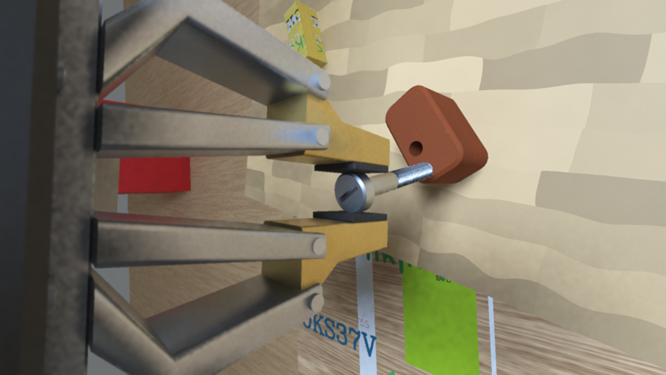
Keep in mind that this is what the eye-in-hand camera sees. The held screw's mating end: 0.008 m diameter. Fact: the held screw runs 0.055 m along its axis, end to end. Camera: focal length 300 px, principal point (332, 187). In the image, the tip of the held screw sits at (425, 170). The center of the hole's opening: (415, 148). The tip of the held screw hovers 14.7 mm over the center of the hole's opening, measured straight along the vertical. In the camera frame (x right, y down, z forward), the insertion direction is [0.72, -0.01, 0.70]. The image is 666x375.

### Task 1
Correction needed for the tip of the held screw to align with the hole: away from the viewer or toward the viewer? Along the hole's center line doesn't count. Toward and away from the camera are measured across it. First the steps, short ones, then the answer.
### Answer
Tip at (425, 170), hole at (415, 148)
Gap along the axis ≈ 14.7 mm
Pushed straight in, it lands at (440, 171)
Its miss has a component of 27.3 px toward the viewer
Scale that way ≈ 1.73 px/mm
Offset = 27.3 / 1.73 = 15.8 mm
So: Away
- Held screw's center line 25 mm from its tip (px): (396, 179)
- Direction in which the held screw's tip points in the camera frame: [0.71, -0.19, 0.68]
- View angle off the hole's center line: 31 degrees
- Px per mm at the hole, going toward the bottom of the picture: 1.9
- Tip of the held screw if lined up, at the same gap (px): (400, 146)
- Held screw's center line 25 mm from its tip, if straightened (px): (395, 168)
